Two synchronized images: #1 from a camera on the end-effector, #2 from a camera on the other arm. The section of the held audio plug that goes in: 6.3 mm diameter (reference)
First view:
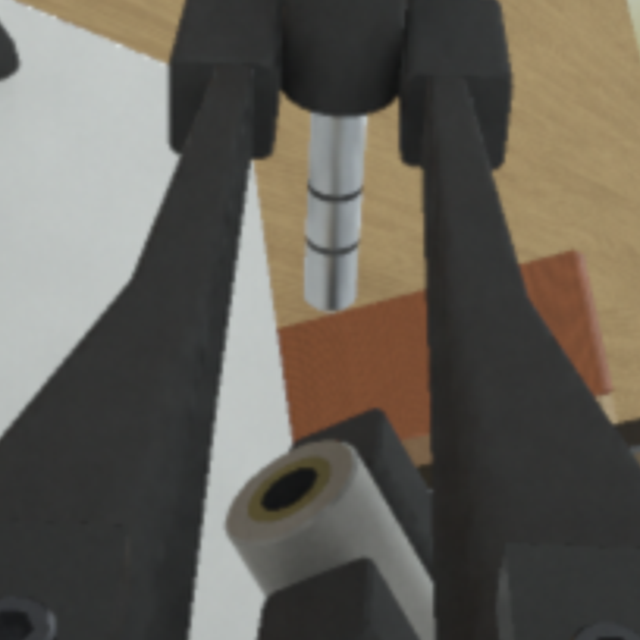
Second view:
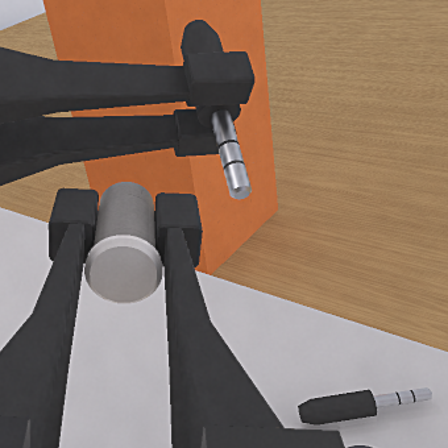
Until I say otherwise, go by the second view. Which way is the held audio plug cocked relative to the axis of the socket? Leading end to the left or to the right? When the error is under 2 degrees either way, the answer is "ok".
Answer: Right

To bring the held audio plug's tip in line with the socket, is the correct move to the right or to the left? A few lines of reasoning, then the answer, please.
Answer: Leading end at (241, 195), socket at (126, 205)
Gap along the axis ≈ 3.0 mm
Pushed straight in, it lands at (243, 199)
Its miss has a component of 116.4 px to the right
Scale that way ≈ 3.57 px/mm
Offset = 116.4 / 3.57 = 32.6 mm
Final answer: Left

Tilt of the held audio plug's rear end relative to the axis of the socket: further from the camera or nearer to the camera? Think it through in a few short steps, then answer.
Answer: Leading end at (241, 195)
50 mm back along its center line: (206, 67)
If it were straight, that would be at (221, 132)
The difference has a component of 73.8 px nearer to the camera
At about 2.82 px/mm, that's 73.8 / 2.82 = 26.2 mm
Its rear end leans asin(26.2 / 50) = 32° that way, so its leading end points further from the camera
Final answer: Nearer
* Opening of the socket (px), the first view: (289, 489)
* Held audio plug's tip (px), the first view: (329, 300)
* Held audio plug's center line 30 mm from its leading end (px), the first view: (340, 87)
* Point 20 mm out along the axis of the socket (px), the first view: (194, 331)
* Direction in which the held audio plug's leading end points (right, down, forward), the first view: [-0.05, 0.88, 0.47]
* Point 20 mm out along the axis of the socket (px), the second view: (127, 176)
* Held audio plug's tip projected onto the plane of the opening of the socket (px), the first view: (340, 320)
